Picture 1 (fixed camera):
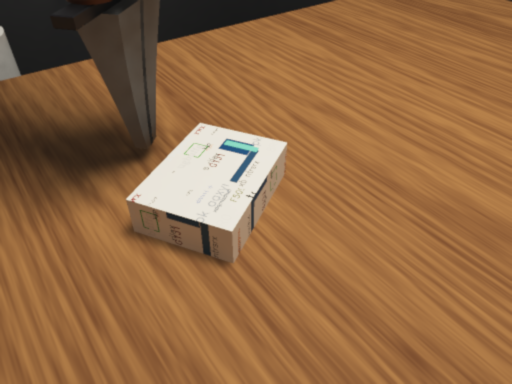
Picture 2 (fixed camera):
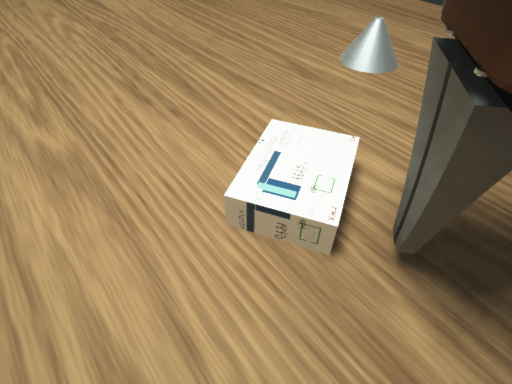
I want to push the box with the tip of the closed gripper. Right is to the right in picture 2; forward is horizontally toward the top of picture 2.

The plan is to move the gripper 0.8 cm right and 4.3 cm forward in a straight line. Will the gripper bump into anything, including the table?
No
